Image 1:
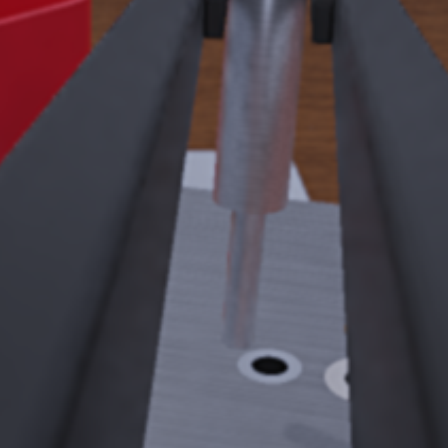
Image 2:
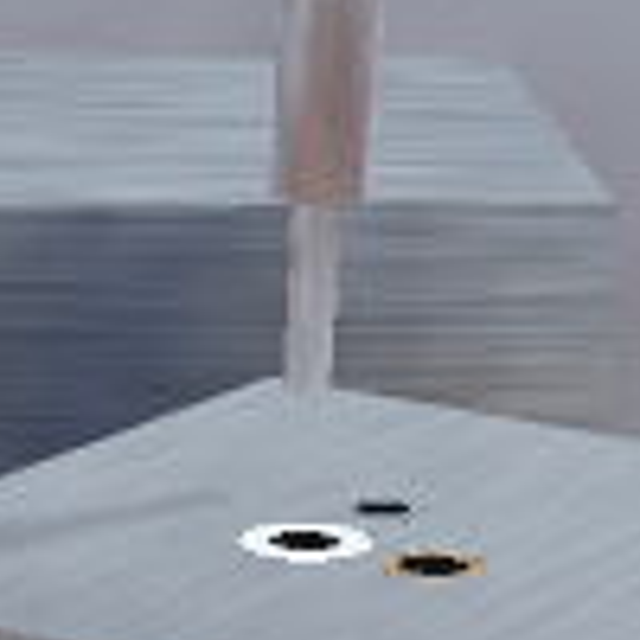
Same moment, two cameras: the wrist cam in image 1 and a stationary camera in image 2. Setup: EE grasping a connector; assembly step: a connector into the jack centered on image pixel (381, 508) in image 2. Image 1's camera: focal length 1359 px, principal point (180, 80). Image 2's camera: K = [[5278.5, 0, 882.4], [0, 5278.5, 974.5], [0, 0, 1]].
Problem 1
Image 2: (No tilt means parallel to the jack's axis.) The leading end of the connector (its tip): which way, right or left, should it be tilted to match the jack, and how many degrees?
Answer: Right, 3°
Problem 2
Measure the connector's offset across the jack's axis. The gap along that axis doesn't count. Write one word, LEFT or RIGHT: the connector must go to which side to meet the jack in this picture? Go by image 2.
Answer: RIGHT
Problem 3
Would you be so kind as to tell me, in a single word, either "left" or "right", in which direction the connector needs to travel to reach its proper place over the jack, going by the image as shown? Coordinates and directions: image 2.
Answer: right
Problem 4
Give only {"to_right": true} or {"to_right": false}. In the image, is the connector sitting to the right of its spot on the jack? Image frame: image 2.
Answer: {"to_right": false}
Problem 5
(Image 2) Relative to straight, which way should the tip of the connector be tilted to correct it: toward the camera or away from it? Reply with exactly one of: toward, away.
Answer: toward
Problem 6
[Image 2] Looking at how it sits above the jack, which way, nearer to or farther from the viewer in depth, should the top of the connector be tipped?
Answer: Away from the viewer
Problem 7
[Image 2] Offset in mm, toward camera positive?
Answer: -7 mm
